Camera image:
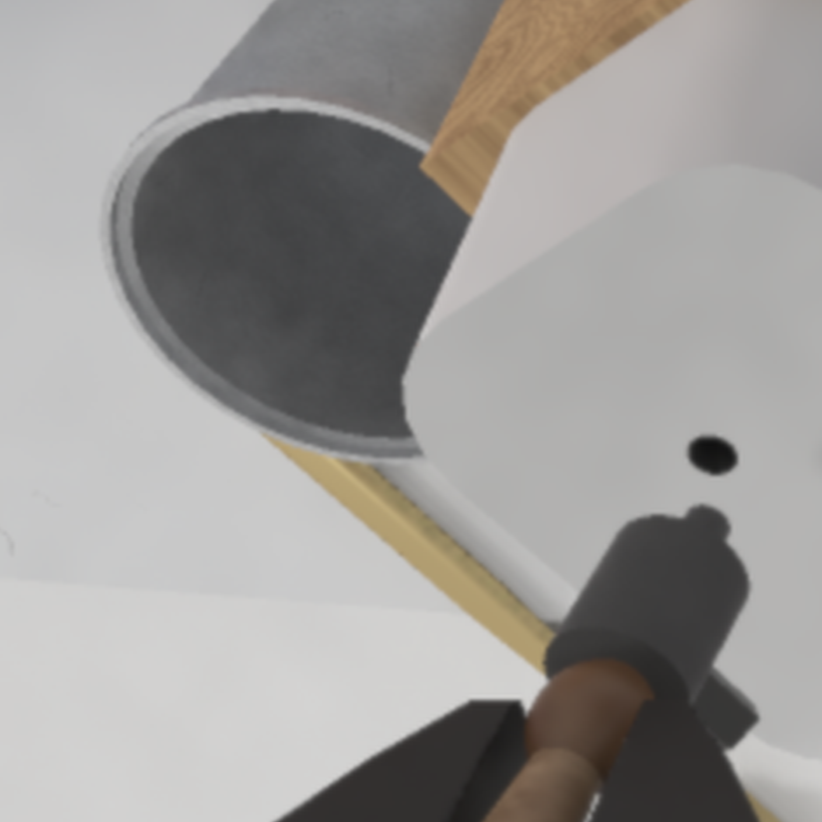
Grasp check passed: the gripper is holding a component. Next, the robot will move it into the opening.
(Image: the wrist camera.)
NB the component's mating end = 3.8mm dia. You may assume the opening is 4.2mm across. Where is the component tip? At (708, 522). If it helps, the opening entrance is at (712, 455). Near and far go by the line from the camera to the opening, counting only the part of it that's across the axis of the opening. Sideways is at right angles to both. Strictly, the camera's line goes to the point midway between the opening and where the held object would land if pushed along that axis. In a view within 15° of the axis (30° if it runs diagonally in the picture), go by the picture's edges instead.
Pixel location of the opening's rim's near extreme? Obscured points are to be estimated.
(717, 436)
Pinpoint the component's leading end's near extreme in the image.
(712, 505)
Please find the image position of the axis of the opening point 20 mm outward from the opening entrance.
(673, 612)
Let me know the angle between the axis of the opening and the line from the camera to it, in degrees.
39 degrees
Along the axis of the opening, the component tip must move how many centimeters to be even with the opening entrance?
0.87 cm
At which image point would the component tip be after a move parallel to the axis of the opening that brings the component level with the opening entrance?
(724, 457)
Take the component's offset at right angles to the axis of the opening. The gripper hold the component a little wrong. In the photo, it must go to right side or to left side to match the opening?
Left side
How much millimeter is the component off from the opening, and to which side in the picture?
1.0 mm to the right
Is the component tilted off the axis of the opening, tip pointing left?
no
